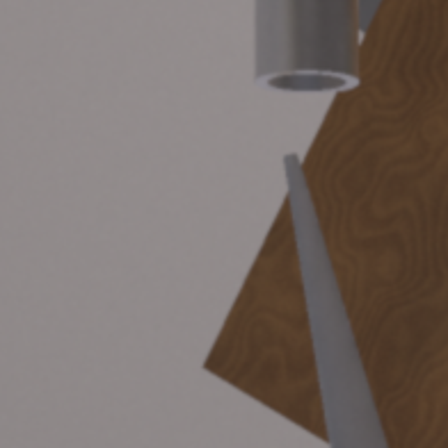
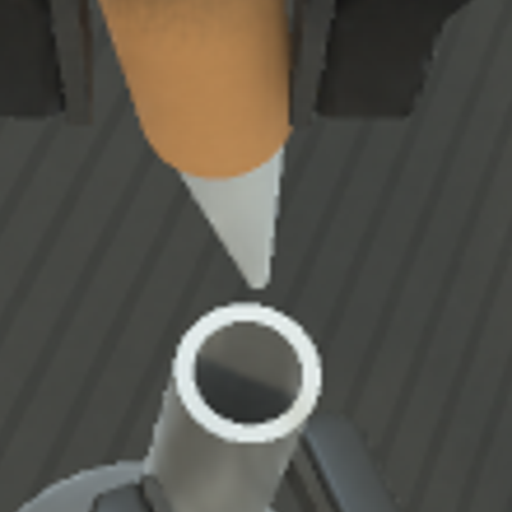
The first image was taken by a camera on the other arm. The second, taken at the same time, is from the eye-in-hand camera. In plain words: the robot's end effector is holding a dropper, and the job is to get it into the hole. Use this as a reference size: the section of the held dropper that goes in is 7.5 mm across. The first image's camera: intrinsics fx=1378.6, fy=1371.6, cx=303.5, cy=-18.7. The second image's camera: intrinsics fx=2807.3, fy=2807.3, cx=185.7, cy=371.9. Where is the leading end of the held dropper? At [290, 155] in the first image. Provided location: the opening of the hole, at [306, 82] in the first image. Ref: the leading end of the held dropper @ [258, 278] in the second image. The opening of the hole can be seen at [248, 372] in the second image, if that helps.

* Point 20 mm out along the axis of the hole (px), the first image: [306, 284]
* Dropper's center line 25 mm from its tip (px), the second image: [239, 196]
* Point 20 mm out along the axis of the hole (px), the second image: [285, 269]
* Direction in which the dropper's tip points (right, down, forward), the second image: [0.07, 0.17, 0.98]
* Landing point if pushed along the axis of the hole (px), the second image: [246, 312]
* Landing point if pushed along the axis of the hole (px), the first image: [290, 91]

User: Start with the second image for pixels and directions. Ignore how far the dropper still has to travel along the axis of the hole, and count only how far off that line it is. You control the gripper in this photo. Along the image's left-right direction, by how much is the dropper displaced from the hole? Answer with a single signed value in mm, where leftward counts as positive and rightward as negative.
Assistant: +1.6 mm

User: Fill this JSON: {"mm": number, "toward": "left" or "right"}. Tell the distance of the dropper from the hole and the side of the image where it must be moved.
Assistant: {"mm": 1.6, "toward": "right"}

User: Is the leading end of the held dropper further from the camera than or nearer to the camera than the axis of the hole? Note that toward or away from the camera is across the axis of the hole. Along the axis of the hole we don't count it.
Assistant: Further

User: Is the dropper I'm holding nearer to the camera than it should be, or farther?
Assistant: It's farther than it should be.

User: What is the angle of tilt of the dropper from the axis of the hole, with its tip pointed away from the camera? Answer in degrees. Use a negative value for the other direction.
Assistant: 13

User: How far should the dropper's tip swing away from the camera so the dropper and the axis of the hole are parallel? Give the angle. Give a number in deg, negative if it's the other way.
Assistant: -13

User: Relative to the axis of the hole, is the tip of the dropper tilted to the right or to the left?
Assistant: Right

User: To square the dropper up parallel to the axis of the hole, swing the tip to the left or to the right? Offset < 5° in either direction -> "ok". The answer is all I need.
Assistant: Left

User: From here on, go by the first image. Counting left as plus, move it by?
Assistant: -1.7 mm

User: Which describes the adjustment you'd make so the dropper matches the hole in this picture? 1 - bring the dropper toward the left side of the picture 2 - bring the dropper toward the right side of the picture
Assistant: 2

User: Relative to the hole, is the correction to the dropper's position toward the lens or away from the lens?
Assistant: Toward the lens

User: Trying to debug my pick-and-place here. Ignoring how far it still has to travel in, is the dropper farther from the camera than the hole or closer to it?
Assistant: Farther
